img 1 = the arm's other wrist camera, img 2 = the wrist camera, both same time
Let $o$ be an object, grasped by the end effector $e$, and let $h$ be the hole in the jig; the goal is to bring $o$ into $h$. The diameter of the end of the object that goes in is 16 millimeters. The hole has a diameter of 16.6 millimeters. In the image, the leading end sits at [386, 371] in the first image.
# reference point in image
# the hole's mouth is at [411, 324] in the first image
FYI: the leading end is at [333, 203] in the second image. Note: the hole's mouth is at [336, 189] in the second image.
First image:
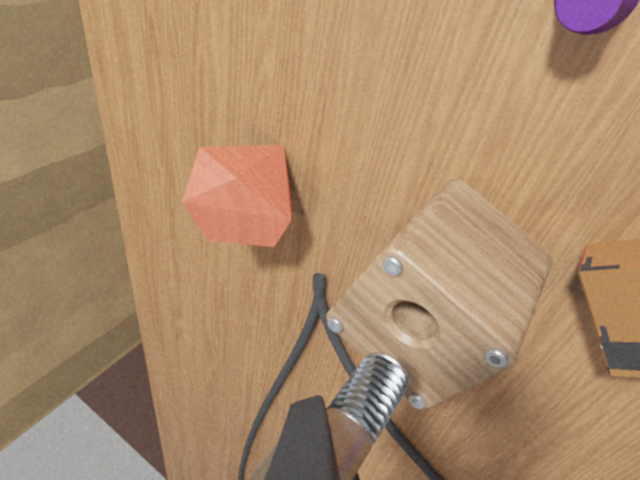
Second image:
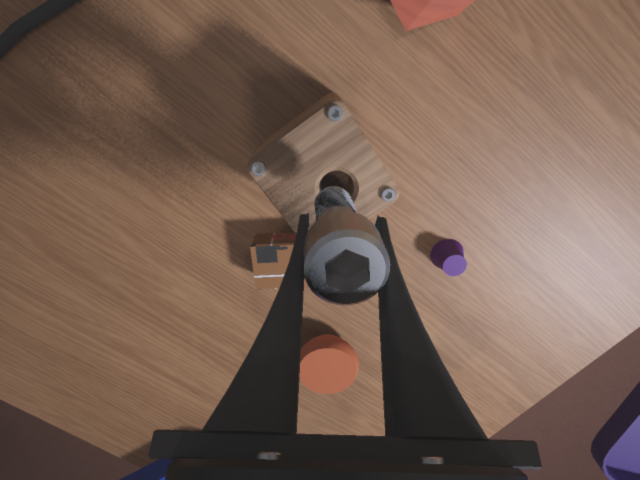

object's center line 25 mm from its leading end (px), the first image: [344, 433]
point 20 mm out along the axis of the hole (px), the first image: [384, 364]
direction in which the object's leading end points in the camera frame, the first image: [0.55, -0.45, 0.70]
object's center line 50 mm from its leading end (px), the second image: [345, 259]
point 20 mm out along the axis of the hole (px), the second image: [338, 202]
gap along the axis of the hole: 20.7 mm
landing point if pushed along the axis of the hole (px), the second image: [332, 189]
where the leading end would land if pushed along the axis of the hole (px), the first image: [414, 329]
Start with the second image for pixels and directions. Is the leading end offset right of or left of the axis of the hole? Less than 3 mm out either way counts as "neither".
neither
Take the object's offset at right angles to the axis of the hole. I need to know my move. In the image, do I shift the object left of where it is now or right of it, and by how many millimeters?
Right of it, 2.2 mm
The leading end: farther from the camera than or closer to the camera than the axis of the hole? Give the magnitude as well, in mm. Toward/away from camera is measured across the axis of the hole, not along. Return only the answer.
farther, 0.1 mm
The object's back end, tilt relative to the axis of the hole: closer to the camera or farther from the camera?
farther
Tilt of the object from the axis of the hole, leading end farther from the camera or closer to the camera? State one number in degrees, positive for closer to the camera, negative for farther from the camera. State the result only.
2
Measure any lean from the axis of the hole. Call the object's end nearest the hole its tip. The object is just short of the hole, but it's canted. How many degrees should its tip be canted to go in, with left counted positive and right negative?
-2°
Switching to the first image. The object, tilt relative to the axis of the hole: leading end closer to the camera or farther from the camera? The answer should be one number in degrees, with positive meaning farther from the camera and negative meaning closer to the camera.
3
